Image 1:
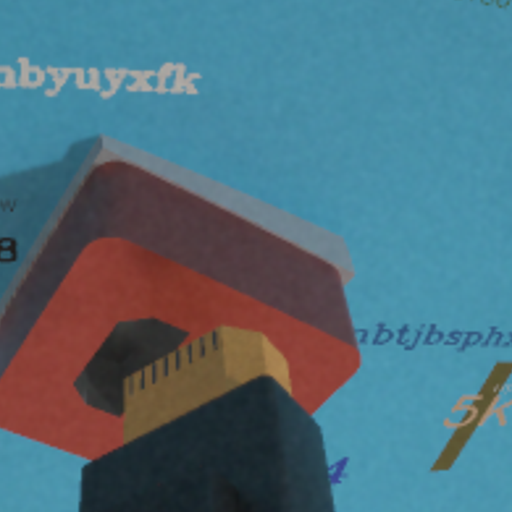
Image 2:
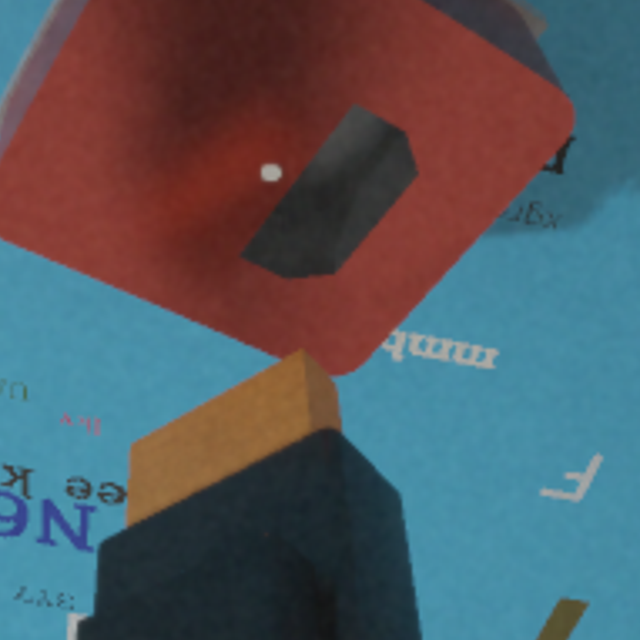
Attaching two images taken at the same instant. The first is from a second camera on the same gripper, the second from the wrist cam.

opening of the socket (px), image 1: (124, 365)
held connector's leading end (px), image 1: (195, 373)
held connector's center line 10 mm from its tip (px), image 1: (198, 430)
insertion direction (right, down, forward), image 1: [0.00, -0.74, 0.68]
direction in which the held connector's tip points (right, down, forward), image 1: [0.00, -0.74, 0.68]
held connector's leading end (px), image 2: (242, 423)
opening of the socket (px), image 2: (335, 204)
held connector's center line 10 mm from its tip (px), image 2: (245, 497)
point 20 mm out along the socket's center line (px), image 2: (355, 326)
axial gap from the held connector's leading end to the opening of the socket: 17.2 mm
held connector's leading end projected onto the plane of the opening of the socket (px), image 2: (238, 316)
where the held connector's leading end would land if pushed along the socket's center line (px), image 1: (190, 289)

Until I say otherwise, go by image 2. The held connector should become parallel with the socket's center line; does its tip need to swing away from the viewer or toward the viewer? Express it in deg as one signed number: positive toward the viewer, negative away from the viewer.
0

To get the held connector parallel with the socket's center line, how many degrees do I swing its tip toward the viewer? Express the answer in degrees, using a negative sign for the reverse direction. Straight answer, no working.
0

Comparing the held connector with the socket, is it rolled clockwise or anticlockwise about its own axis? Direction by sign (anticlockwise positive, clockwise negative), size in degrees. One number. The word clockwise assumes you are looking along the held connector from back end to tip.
-22

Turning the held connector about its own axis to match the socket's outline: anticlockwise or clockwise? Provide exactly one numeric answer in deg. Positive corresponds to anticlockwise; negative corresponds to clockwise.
22

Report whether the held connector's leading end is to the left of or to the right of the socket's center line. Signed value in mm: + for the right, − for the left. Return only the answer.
-11.9

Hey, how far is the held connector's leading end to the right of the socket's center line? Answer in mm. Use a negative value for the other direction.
-11.9

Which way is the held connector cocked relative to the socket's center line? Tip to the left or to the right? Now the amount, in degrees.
0°

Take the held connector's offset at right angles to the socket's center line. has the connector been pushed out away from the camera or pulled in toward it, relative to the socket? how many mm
pushed out away from the camera, 14.4 mm

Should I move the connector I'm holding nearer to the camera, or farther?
I should move it nearer.

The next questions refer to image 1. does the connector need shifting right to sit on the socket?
no

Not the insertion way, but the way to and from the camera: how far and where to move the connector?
15.6 mm farther from the camera

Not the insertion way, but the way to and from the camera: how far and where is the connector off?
15.6 mm too close to the camera
